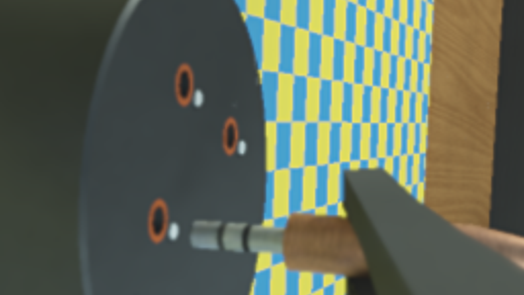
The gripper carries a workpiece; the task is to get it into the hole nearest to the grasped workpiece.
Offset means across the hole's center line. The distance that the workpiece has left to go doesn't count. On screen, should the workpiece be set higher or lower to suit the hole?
higher

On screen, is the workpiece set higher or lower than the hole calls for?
lower
